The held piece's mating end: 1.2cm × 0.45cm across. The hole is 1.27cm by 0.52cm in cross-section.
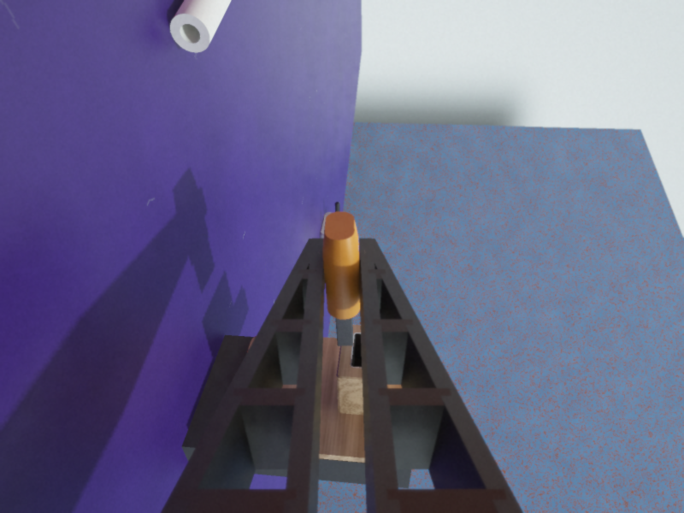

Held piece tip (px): [345, 330]
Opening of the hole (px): [361, 350]
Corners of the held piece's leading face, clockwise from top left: [337, 316], [352, 315], [353, 346], [337, 346]
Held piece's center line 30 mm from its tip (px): [340, 248]
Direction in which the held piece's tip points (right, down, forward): [0.04, 0.79, 0.62]
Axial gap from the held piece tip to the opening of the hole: 7.4 mm
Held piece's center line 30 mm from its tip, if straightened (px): [343, 250]

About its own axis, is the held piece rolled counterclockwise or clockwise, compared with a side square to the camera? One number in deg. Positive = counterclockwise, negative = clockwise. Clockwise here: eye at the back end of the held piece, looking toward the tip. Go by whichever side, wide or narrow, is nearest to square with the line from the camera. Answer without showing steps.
-2

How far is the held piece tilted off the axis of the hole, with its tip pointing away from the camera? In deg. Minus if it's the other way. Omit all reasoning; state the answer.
-1

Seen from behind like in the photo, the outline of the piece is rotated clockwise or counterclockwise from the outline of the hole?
counterclockwise
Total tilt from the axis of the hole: 2 degrees
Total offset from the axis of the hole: 4.9 mm
